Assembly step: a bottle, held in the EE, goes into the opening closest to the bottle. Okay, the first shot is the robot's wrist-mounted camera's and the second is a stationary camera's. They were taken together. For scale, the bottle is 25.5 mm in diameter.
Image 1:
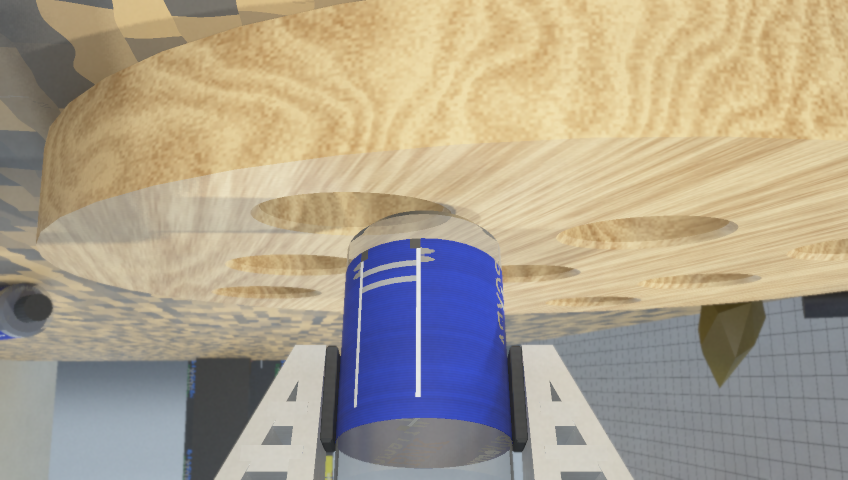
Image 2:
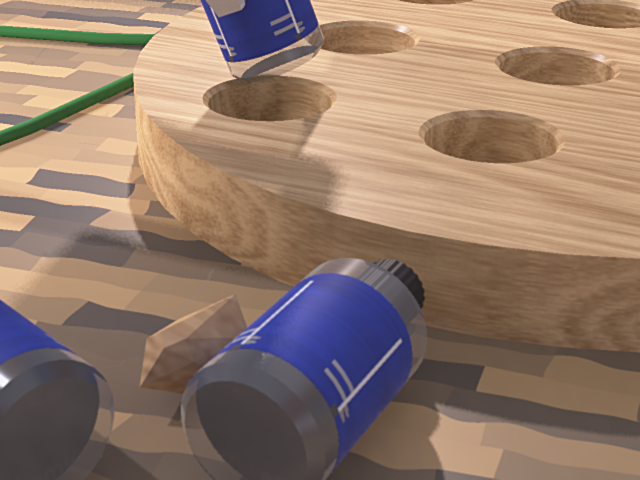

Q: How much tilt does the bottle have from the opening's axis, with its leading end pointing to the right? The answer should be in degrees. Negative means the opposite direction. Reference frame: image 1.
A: 1
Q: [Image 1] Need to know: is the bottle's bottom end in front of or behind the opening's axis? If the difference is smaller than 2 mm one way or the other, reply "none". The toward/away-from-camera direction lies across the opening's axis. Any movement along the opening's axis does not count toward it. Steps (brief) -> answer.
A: Image 1: leading end at (424, 245), opening at (352, 216)
Image 2: leading end at (280, 63), opening at (270, 97)
Let g be the gap along the axis, d the offset away from image 1's camera, and s the offset to the right in image 1
s ≈ 12.0 mm
In image 1 it looks 4.7 mm out along the axis: 0.98 g + 0.21 d - 0.01 s = 4.7
In image 2 it looks 2.7 mm across the axis (right is positive): 0.98 d + 0.2 s = 2.7
Solving: g = 4.9 mm, d = 0.3 mm
=> none
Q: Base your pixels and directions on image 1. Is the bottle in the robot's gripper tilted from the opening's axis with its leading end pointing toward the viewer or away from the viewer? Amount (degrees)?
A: Away, 21 degrees
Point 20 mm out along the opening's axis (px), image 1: (351, 336)
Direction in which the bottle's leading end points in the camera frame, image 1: [0.00, -0.86, 0.52]
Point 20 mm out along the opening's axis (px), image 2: (269, 18)
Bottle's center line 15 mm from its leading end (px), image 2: (258, 8)
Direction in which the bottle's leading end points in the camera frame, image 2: [0.34, 0.85, 0.40]
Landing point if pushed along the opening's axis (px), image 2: (280, 81)
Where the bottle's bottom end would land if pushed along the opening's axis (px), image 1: (423, 216)
